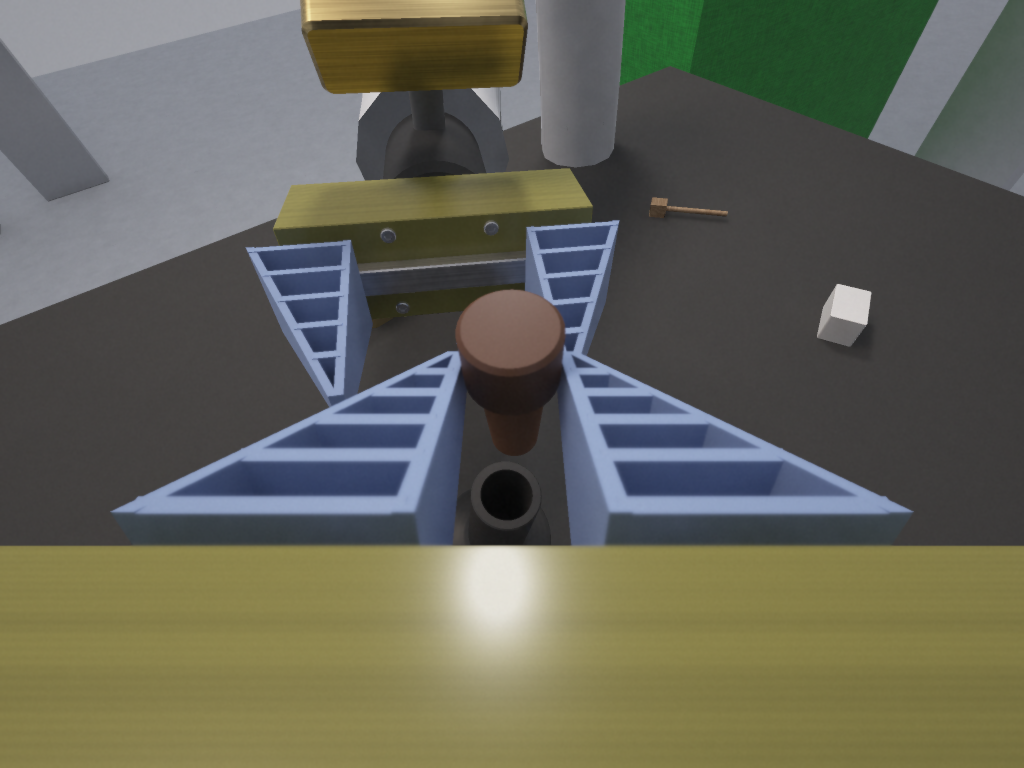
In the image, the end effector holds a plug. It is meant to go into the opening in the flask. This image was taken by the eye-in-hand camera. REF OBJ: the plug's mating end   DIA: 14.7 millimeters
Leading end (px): (514, 434)
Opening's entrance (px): (506, 494)
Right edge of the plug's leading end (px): (537, 439)
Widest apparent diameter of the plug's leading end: 46 px
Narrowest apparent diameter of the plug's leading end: 41 px
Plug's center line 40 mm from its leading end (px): (510, 343)
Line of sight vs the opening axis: 19°
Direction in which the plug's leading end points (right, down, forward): [0.02, 0.53, 0.84]
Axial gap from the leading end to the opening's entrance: 22.8 mm
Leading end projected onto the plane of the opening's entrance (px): (507, 467)

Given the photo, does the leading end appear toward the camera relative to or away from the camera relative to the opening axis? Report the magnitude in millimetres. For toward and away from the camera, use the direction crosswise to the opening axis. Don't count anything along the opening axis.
Away, 8.4 mm

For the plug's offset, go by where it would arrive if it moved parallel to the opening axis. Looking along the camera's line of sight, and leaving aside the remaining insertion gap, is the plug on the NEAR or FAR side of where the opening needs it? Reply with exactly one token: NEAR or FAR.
FAR

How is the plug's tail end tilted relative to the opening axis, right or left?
Left

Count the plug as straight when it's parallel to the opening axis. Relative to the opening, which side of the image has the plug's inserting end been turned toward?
Right
